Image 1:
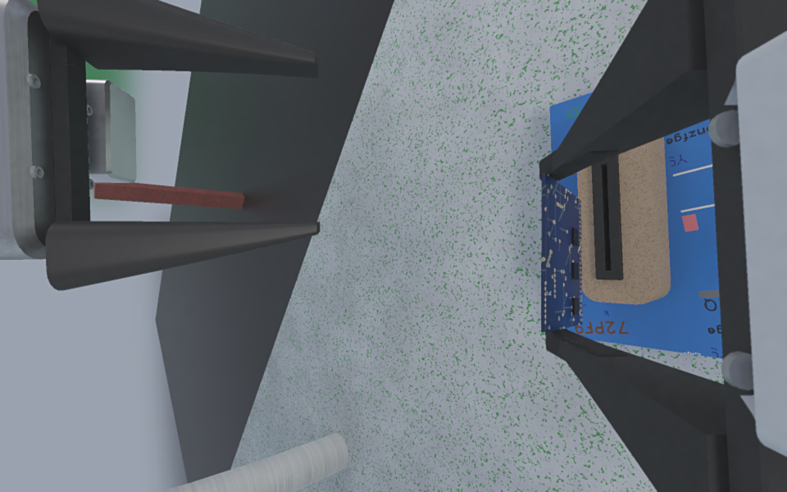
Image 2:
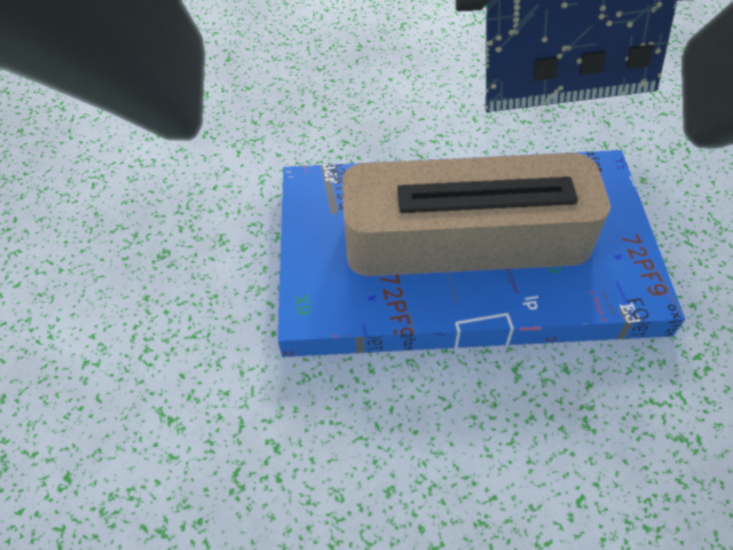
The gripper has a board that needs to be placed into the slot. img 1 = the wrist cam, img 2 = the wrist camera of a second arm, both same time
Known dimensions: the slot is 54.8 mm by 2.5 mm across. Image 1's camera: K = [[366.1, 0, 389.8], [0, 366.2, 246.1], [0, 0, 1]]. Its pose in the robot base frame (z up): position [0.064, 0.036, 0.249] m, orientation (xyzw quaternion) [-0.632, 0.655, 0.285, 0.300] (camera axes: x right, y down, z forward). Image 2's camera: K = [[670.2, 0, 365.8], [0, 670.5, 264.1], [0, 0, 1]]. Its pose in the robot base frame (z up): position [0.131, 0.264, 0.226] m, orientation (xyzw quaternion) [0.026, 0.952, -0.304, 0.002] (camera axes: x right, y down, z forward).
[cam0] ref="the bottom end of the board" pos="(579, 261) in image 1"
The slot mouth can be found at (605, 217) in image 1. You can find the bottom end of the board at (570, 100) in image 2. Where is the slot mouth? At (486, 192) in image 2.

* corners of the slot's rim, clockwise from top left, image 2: (411, 193), (561, 185), (562, 191), (412, 198)
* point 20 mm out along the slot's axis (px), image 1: (590, 214)
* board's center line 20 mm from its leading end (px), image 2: (577, 42)
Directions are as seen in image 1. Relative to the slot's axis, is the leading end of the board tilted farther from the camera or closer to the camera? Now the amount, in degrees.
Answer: 8° farther
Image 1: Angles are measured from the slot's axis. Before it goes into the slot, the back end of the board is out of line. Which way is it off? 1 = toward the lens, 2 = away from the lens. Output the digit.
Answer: 1
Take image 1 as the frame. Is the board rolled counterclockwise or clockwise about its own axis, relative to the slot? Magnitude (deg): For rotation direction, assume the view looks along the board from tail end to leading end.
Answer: 0°
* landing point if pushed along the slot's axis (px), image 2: (545, 185)
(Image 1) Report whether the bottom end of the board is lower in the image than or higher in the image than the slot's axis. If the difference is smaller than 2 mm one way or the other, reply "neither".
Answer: lower
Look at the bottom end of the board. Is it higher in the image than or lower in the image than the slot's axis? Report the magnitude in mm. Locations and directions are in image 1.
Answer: 22 mm lower
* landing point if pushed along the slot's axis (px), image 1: (612, 259)
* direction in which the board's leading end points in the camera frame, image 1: [0.65, 0.11, 0.76]
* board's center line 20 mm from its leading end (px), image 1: (567, 257)
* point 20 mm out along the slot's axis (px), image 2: (494, 152)
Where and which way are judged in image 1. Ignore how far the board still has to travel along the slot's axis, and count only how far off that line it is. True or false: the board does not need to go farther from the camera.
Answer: False
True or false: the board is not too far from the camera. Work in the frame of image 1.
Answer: True
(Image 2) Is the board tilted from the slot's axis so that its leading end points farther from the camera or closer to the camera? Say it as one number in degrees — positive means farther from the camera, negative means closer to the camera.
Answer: -6
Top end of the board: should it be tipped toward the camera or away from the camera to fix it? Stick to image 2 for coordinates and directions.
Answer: toward
